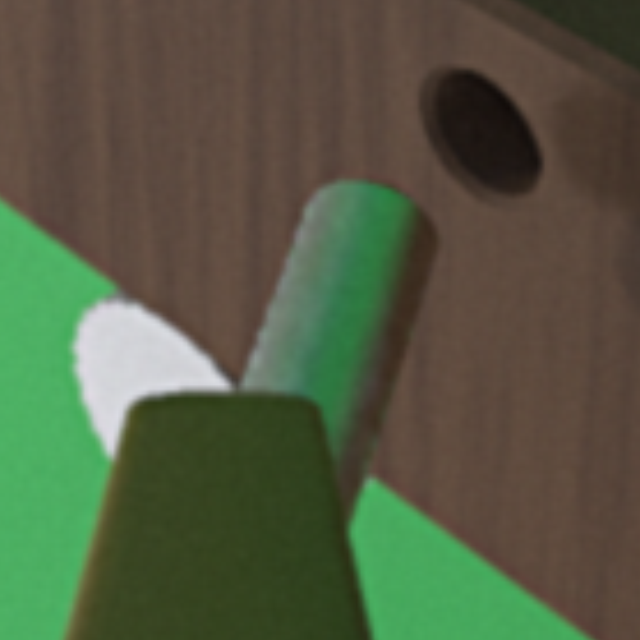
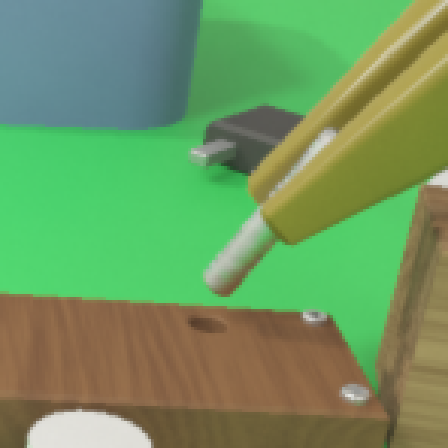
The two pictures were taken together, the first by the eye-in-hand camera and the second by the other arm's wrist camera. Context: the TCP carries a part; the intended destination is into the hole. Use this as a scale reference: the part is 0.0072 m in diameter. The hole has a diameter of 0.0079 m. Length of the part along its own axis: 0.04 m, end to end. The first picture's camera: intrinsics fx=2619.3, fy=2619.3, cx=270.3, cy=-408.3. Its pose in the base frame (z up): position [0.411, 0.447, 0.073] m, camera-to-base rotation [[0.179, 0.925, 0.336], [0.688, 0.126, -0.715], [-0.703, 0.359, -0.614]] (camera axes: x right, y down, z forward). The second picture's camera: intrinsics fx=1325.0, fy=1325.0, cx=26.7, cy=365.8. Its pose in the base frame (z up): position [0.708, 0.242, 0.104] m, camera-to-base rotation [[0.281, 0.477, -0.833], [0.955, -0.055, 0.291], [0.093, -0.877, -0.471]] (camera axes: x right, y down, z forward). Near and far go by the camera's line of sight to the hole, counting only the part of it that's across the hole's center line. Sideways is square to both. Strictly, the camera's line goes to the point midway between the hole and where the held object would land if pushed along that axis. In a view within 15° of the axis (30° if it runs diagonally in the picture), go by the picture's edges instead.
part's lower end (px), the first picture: [378, 212]
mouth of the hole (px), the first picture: [480, 137]
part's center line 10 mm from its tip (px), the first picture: [325, 366]
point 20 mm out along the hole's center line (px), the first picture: [219, 332]
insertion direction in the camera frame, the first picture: [0.70, -0.36, 0.61]
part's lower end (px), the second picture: [214, 287]
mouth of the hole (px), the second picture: [208, 323]
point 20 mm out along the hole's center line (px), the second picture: [224, 232]
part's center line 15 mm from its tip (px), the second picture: [261, 233]
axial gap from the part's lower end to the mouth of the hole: 0.0081 m
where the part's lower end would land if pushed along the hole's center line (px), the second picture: [208, 323]
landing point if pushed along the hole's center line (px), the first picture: [479, 137]
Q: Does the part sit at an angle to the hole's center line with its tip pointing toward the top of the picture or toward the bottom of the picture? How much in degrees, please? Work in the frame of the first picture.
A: up, 26.9°
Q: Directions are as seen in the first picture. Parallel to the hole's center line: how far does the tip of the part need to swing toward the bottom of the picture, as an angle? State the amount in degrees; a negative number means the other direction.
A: 26.9
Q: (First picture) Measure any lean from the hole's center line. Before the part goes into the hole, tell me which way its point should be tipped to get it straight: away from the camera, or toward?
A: Toward
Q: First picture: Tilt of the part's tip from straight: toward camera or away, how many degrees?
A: Away, 9.2°
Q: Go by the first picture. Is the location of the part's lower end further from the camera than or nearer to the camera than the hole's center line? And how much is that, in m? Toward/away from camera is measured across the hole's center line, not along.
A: further, 0.0001 m
